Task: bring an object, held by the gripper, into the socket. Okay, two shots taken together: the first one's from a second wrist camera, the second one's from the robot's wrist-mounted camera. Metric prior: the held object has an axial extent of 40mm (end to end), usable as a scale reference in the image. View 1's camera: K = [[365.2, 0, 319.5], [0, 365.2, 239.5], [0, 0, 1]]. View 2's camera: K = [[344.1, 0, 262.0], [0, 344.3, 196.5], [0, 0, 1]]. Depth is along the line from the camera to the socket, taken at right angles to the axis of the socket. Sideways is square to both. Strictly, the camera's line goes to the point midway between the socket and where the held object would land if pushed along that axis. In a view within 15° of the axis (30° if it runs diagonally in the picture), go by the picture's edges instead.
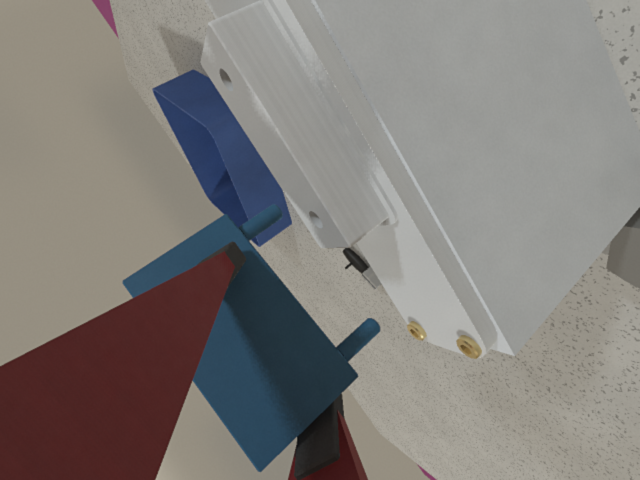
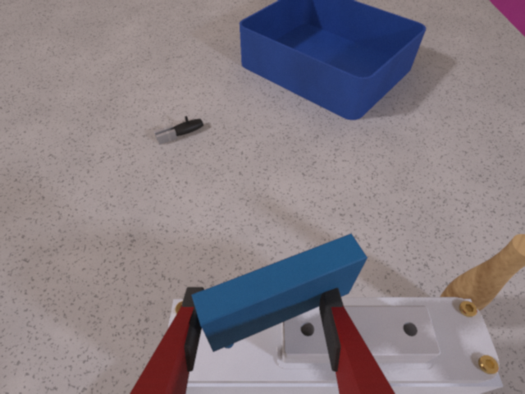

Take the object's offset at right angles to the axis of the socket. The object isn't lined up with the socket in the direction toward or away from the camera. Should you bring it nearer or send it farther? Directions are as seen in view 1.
Nearer

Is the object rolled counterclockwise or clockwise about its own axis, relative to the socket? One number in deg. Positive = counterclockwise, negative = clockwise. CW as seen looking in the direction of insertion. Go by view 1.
+22.7

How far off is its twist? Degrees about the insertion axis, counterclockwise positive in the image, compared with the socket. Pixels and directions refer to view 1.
+22.7

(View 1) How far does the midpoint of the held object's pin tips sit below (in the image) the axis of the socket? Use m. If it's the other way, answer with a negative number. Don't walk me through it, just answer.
+0.0302

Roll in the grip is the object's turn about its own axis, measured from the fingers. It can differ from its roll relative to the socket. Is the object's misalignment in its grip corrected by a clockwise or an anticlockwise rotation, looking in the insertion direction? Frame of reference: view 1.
Clockwise

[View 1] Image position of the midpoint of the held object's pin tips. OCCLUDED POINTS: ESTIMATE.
x=325, y=264

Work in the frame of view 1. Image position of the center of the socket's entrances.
x=272, y=152

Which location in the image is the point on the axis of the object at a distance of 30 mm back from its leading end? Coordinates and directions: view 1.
x=228, y=341

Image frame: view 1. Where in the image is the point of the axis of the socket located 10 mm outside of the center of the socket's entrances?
x=238, y=173

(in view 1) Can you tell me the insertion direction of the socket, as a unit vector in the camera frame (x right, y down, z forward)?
[0.75, -0.57, 0.34]

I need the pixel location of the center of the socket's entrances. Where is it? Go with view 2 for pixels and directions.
x=358, y=329

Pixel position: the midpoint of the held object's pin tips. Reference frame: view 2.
x=277, y=321

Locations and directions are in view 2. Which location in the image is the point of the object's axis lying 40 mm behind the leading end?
x=282, y=275

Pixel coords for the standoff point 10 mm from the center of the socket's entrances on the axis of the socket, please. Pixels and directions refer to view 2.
x=365, y=320

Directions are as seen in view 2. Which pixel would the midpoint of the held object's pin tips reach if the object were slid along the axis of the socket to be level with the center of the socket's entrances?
x=277, y=324

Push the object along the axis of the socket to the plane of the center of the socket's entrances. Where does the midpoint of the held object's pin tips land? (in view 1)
x=336, y=256
